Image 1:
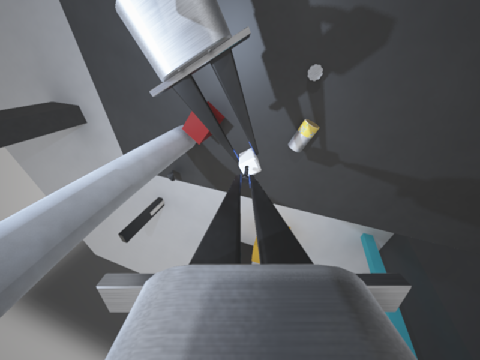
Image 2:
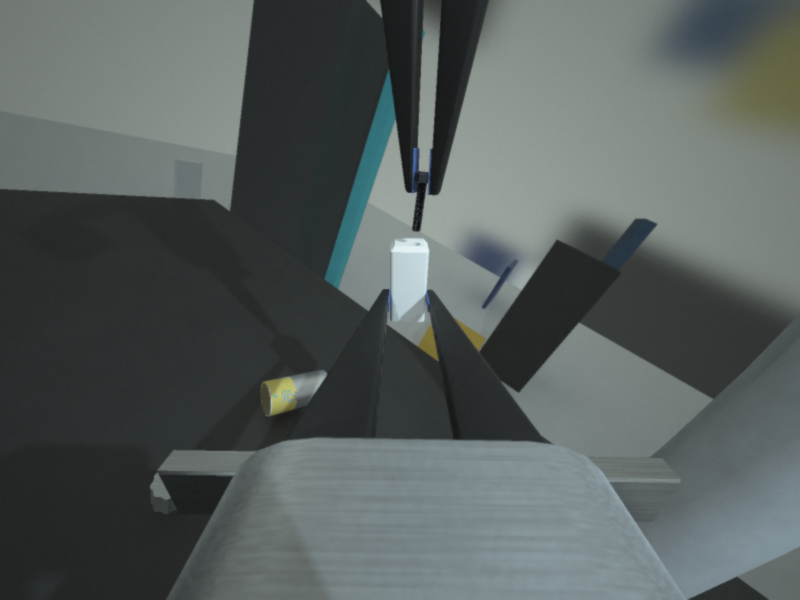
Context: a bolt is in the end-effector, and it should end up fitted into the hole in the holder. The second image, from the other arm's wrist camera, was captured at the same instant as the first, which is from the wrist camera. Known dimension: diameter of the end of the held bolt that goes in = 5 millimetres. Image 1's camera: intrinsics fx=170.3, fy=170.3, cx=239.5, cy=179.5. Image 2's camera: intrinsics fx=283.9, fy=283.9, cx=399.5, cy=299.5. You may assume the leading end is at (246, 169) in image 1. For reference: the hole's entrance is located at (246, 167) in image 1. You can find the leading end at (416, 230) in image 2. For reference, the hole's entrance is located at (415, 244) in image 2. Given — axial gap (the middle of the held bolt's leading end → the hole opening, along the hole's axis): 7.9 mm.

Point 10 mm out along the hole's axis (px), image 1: (247, 170)
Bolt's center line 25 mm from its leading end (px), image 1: (245, 178)
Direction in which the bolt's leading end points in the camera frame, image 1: [0.09, -0.41, 0.91]
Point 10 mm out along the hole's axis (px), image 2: (415, 226)
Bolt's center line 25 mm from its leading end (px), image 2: (422, 181)
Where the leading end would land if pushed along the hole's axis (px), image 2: (415, 244)
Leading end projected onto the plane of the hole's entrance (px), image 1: (246, 167)
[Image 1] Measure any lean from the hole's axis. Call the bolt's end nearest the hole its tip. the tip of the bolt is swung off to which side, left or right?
right
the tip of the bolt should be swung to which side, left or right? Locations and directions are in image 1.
left
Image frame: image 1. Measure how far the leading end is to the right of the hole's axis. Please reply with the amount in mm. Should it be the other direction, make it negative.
-0.5
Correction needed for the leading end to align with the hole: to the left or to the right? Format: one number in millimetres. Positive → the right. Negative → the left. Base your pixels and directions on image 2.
-0.3
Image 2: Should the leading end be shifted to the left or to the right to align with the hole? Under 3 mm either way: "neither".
neither
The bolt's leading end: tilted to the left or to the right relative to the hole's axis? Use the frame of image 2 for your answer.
Left
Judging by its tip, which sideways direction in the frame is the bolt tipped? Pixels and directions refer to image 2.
Left
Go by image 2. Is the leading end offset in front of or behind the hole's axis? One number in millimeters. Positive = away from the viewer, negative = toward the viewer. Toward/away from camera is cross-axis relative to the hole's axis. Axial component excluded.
-0.7
